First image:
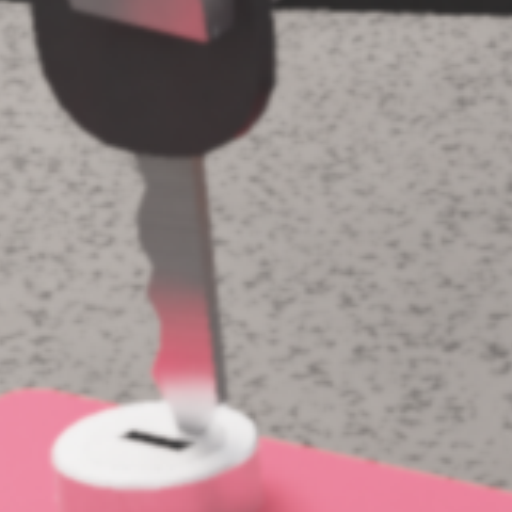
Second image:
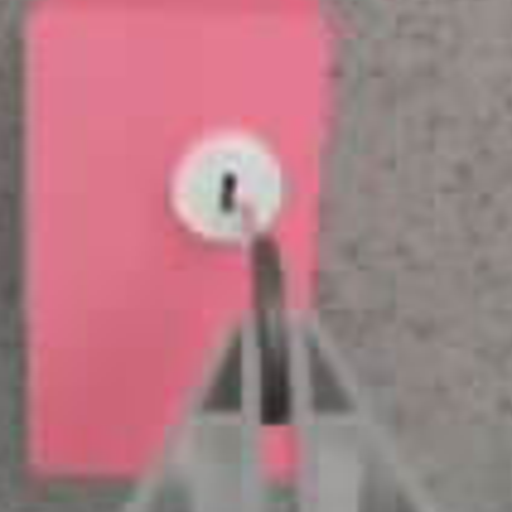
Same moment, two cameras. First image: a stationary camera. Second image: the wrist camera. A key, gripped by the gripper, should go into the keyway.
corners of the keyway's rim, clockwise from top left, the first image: (115, 438), (132, 428), (196, 443), (179, 453)
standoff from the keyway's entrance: 0 mm
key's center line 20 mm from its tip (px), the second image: (256, 263)
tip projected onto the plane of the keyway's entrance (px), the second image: (245, 203)
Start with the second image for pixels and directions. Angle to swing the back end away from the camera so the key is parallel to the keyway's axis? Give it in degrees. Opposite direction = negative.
1.7
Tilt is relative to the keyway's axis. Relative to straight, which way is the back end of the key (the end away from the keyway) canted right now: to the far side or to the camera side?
Camera side
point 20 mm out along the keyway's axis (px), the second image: (234, 254)
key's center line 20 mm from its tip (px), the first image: (171, 218)
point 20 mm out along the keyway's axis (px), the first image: (136, 229)
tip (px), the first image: (194, 430)
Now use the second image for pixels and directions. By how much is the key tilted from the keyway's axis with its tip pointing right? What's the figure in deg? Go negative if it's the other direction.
-1.1
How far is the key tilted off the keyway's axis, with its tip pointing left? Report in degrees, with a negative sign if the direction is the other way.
1.1
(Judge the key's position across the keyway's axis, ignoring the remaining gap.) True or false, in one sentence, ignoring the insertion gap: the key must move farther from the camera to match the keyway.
False, it must not move farther from the camera.
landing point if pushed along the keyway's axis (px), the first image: (194, 432)
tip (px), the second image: (245, 204)
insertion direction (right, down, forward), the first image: [0.04, 0.93, 0.36]
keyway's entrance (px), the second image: (228, 192)
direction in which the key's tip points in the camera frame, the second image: [-0.08, -0.29, 0.95]
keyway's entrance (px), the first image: (155, 440)
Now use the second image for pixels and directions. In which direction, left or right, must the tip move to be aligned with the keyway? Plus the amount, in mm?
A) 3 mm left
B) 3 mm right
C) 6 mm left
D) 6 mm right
A
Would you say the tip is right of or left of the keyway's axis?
right
